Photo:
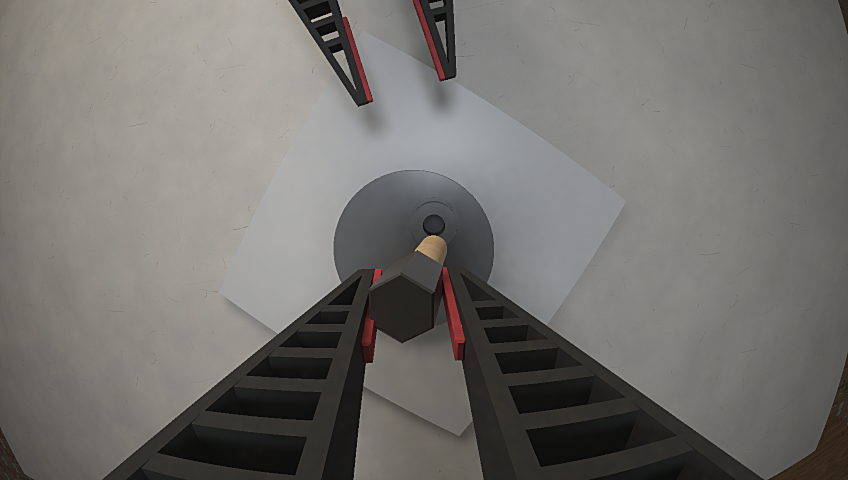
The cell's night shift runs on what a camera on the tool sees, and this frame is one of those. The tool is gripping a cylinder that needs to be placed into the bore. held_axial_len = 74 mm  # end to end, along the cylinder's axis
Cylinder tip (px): (433,249)
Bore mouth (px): (433,225)
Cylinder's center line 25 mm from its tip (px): (426,262)
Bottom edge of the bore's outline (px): (433,236)
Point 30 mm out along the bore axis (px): (433,233)
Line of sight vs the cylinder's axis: 12°
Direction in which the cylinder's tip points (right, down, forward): [0.12, -0.15, 0.98]
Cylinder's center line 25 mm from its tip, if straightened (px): (433,261)
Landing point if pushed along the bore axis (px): (433,234)
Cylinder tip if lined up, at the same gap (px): (433,237)

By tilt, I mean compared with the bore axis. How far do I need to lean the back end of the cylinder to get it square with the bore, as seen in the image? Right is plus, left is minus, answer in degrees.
5°

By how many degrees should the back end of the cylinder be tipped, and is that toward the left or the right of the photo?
5°, toward the right.

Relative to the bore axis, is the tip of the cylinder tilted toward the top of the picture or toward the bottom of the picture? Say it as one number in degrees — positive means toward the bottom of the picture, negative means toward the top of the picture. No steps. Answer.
0

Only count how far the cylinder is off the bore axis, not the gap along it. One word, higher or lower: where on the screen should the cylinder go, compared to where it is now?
higher

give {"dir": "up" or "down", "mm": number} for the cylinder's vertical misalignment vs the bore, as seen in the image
{"dir": "down", "mm": 4.6}
